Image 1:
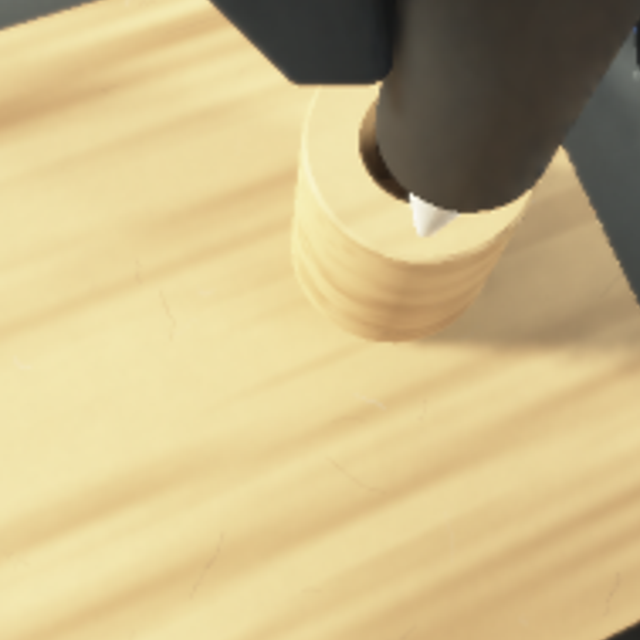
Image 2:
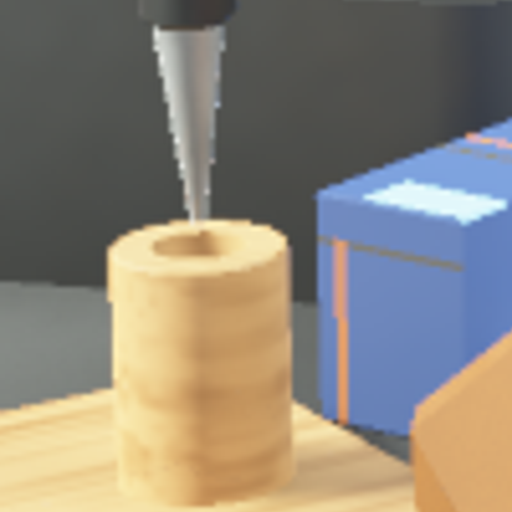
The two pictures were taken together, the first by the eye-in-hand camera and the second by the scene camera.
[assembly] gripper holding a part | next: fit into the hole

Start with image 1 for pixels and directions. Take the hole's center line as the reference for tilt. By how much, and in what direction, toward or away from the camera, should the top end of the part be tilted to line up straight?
4° away from the camera

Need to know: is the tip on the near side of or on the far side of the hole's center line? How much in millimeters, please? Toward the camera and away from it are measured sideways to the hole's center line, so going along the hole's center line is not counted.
9 mm to the near side
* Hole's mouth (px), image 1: (425, 141)
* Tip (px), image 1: (426, 227)
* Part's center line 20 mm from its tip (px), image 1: (454, 155)
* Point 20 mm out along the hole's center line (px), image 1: (456, 45)
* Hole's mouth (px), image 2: (199, 245)
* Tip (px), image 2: (198, 224)
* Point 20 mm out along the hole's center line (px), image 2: (194, 87)
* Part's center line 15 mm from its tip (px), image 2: (192, 107)
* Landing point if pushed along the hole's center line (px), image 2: (199, 268)
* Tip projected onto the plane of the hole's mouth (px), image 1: (418, 247)
